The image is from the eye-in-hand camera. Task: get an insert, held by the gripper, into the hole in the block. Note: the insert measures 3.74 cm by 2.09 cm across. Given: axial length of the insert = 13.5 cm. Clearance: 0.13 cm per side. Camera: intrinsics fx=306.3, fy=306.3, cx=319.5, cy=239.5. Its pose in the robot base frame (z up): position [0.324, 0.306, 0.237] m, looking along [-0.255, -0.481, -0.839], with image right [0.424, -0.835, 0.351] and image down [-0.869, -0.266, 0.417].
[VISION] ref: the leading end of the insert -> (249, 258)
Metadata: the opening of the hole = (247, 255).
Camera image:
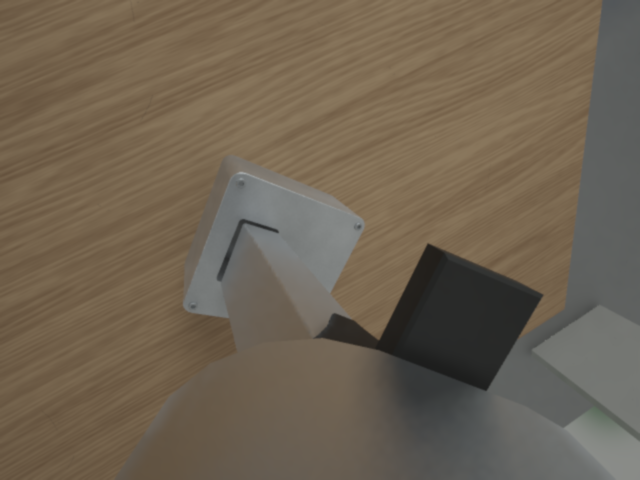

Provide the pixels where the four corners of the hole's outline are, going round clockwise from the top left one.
(240, 217), (280, 230), (254, 288), (215, 280)

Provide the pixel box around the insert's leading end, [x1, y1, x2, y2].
[222, 224, 276, 289]

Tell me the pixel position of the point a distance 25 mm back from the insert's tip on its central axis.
(259, 278)

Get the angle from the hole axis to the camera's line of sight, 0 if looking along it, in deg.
29

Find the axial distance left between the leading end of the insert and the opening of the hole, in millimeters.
3.8

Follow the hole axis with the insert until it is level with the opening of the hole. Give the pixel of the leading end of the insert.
(248, 255)

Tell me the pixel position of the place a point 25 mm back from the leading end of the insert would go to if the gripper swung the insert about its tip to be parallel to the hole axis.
(257, 282)

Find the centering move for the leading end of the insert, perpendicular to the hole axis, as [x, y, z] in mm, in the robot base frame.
[-0.2, 0.4, 0.0]

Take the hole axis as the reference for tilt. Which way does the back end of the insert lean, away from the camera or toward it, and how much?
Toward the camera, 4 degrees.

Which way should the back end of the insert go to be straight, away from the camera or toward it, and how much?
Away from the camera, 4 degrees.

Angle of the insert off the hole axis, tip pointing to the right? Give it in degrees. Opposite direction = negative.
-3

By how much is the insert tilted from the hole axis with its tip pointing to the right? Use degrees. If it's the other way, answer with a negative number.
-3

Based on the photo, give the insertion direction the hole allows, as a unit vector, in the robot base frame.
[0.00, 0.00, -1.00]
